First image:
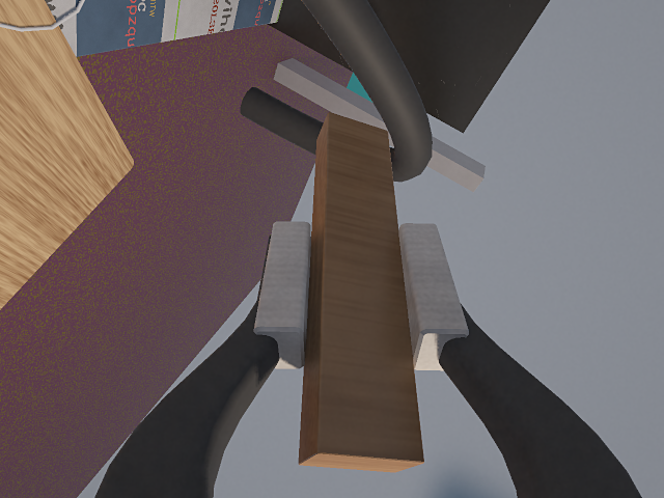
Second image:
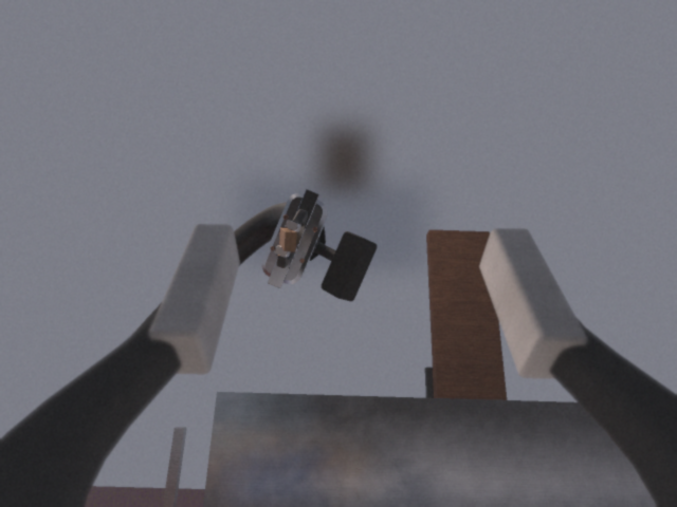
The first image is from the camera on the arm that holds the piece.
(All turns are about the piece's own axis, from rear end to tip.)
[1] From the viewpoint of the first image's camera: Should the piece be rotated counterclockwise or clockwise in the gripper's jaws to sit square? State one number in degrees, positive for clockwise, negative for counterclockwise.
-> -19
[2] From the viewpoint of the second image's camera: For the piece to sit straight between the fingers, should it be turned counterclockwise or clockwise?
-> Clockwise
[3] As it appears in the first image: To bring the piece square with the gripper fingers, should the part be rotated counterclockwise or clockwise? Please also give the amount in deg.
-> Counterclockwise, 19°
